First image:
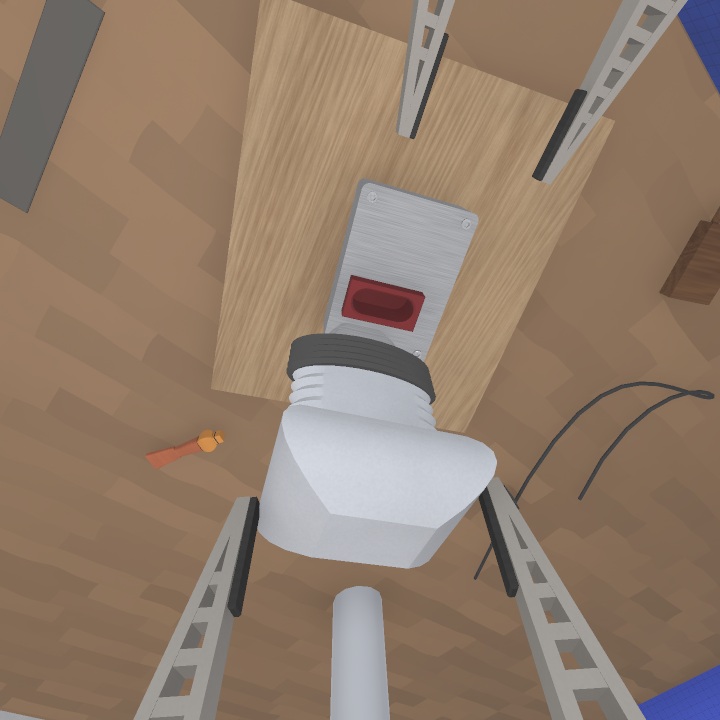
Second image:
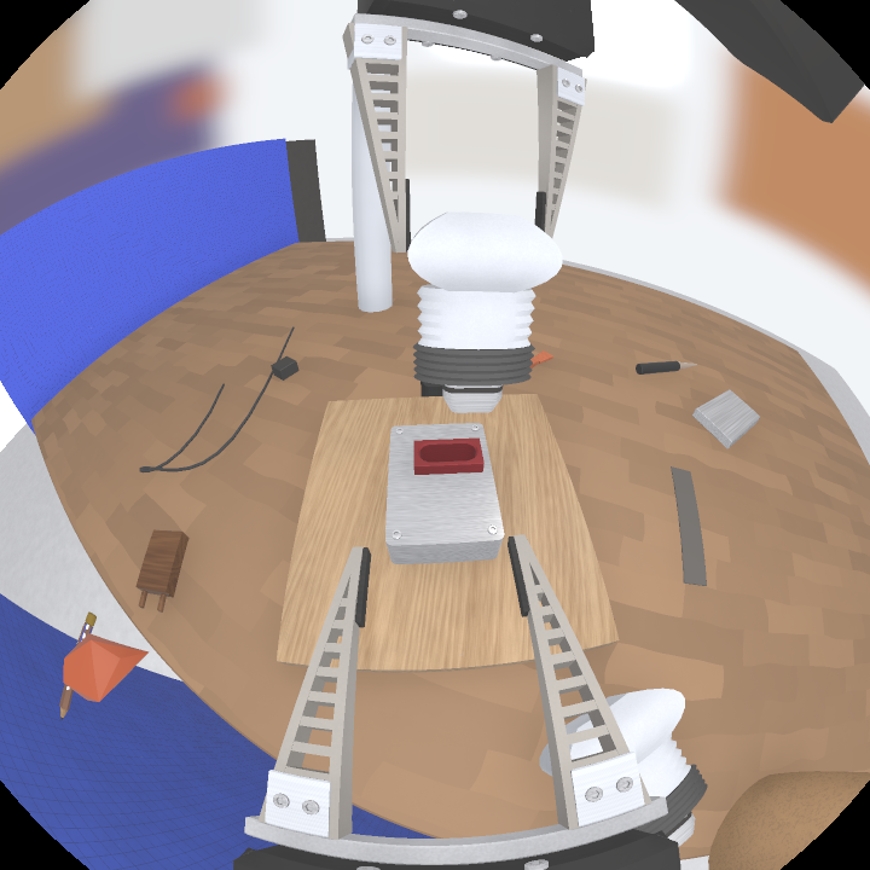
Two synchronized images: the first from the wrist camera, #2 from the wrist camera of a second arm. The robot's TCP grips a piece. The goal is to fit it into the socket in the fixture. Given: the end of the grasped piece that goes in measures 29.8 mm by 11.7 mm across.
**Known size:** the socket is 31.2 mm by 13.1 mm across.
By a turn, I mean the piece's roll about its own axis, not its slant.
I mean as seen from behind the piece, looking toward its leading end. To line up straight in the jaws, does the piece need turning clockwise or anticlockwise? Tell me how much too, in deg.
22° anticlockwise
